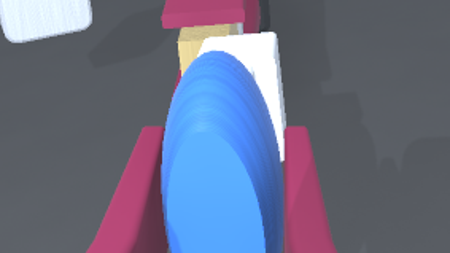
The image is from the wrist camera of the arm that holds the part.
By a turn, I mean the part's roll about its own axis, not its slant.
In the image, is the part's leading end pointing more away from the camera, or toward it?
away
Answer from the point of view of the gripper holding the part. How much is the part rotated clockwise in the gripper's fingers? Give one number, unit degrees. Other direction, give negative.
-5.9
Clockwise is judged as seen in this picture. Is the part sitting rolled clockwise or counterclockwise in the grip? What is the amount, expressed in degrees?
counterclockwise, 5.9°
